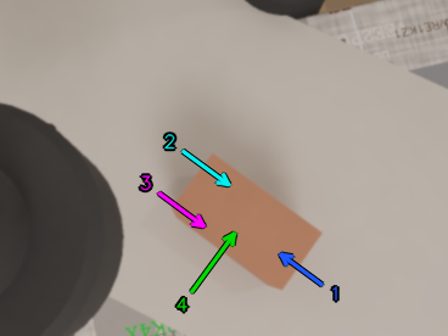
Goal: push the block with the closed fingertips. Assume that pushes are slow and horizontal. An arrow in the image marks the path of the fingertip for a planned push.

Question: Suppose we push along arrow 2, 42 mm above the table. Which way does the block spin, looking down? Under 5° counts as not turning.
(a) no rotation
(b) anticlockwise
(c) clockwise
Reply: c
